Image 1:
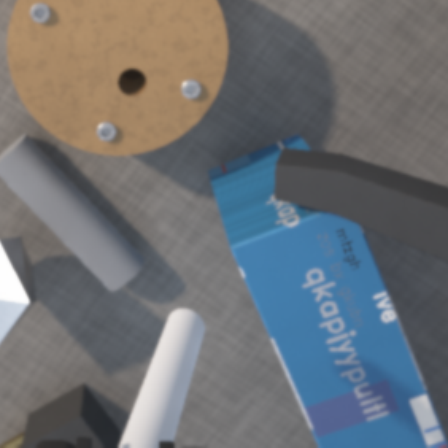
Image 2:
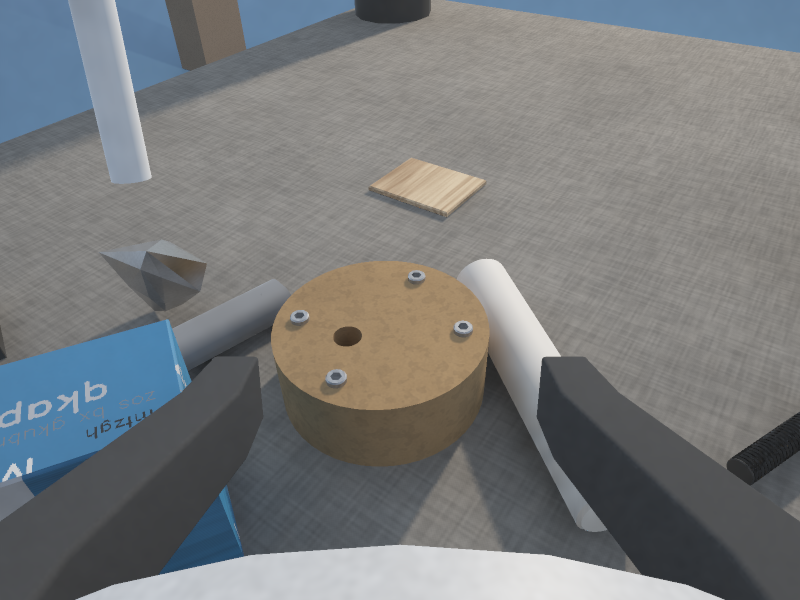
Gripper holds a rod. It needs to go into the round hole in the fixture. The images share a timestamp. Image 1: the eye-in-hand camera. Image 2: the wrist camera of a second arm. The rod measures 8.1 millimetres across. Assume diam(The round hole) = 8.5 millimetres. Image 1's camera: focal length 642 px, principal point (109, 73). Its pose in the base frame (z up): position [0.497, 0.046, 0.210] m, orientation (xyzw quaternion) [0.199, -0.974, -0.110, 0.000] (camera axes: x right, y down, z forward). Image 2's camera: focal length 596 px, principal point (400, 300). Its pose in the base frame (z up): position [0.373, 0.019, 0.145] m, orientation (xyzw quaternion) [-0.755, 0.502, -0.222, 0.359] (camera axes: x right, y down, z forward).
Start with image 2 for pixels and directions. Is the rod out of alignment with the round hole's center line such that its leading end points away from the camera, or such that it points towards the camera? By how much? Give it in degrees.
towards, 15°

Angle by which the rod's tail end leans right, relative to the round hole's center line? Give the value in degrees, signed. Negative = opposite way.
4

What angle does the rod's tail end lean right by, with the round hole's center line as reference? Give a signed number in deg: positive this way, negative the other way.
4
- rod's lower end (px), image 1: (186, 325)
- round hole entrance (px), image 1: (132, 82)
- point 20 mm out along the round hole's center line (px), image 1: (131, 99)
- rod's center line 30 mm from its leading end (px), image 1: (153, 424)
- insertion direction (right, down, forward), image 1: [0.04, -0.21, 0.98]
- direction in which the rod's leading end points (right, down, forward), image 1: [0.30, -0.22, 0.93]
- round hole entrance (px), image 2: (347, 336)
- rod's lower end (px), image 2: (131, 179)
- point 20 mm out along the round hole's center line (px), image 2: (341, 282)
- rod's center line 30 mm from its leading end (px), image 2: (97, 25)
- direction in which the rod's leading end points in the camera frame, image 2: [0.03, 0.91, 0.42]
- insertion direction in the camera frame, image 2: [0.02, 0.76, 0.64]
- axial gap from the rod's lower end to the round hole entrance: 0.0590 m
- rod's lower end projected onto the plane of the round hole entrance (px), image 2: (198, 369)
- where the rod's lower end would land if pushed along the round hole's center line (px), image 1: (171, 211)

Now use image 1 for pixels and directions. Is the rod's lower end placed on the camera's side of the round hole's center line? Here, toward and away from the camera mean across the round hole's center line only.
no

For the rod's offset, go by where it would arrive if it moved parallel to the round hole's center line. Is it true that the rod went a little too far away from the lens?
Yes
